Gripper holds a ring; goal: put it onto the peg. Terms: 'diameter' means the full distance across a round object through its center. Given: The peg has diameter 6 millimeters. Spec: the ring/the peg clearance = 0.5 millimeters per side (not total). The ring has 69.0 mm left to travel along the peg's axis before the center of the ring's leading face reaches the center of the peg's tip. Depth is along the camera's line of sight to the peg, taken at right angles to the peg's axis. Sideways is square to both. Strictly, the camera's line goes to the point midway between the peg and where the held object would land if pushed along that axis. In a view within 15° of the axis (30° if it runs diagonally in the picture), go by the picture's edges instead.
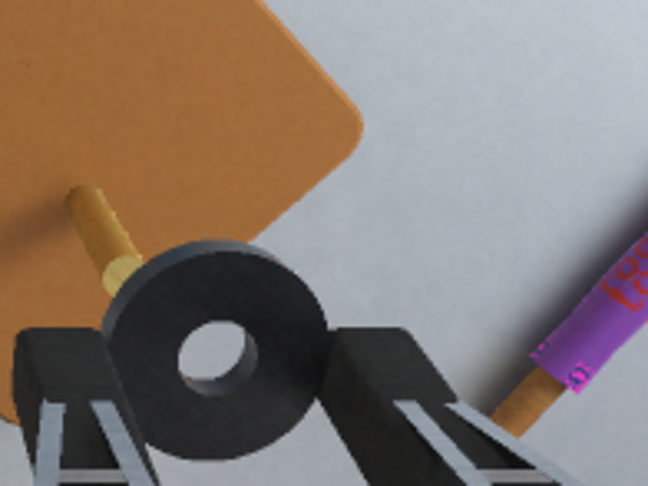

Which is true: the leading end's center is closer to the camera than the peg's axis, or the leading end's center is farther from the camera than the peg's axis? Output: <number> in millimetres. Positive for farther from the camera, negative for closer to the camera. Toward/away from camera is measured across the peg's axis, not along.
-13.6
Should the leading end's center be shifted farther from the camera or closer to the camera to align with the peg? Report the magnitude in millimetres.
Farther, 13.6 mm
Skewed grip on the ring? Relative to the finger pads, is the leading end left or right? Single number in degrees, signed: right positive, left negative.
0
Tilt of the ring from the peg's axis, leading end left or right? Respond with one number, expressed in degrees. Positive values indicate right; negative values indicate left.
-2
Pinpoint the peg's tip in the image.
x=126, y=278
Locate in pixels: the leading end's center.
x=206, y=343
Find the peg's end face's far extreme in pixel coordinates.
x=137, y=296
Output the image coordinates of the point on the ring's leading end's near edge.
x=154, y=255
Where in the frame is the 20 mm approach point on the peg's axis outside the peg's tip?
x=151, y=323
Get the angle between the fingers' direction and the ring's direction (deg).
8°
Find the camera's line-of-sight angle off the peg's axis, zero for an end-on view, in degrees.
18°
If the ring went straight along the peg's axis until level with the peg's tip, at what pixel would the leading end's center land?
x=100, y=176
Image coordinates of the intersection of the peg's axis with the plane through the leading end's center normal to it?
x=239, y=481
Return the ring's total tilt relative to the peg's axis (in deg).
3°
